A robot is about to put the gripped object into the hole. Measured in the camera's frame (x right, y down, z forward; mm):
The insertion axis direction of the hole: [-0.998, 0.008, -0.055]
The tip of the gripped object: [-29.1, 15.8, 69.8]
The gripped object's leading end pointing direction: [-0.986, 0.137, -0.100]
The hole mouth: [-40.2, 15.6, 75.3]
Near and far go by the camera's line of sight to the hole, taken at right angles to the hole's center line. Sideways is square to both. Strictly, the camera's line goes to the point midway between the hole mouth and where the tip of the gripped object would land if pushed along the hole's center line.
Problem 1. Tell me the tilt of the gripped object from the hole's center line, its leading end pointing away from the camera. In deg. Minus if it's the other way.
-1
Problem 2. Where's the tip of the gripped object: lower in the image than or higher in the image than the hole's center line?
Lower
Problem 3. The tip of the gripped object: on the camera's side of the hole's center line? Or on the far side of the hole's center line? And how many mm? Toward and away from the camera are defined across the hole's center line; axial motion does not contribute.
Camera's side, 5.9 mm
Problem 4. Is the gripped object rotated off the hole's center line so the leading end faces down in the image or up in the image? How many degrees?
Down, 8°
